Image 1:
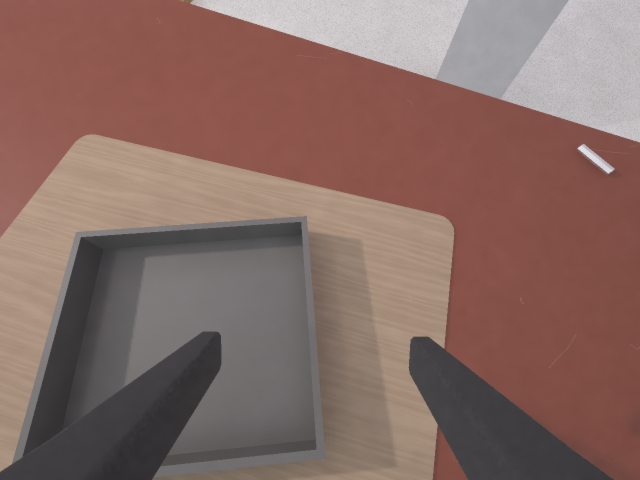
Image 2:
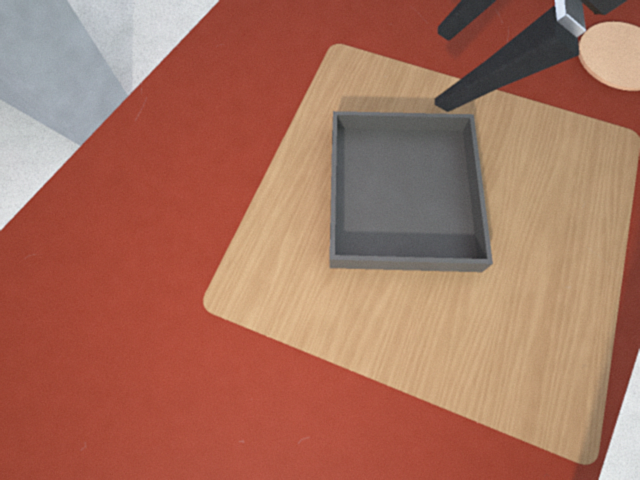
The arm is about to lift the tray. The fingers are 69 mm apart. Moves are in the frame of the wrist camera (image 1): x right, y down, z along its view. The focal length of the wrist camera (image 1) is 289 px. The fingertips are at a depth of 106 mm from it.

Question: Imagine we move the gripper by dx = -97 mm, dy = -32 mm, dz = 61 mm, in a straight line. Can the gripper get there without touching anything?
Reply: Yes

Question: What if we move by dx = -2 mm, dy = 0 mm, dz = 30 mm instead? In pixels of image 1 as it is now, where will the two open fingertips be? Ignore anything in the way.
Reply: (238, 325) and (385, 329)

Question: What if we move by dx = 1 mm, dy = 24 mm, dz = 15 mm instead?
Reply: (235, 394) and (400, 398)

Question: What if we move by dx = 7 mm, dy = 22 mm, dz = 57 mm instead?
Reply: (268, 350) and (390, 353)

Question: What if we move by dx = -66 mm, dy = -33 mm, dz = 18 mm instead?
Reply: (82, 257) and (242, 261)

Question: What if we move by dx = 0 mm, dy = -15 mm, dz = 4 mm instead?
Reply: (225, 305) and (406, 309)

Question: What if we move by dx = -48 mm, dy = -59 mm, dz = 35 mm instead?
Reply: (148, 202) and (289, 205)

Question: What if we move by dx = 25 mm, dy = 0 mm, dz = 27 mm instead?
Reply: (295, 327) and (445, 331)
